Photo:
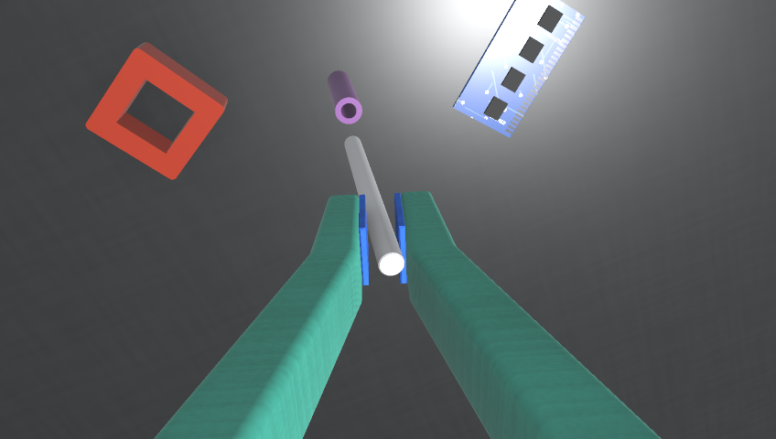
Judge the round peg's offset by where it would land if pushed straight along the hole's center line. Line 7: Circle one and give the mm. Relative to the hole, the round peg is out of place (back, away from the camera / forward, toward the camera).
Forward, toward the camera, 0.8 mm

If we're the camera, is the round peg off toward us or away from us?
toward us

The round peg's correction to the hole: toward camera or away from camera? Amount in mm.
Away from camera, 0.8 mm.

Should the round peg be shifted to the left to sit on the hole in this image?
No
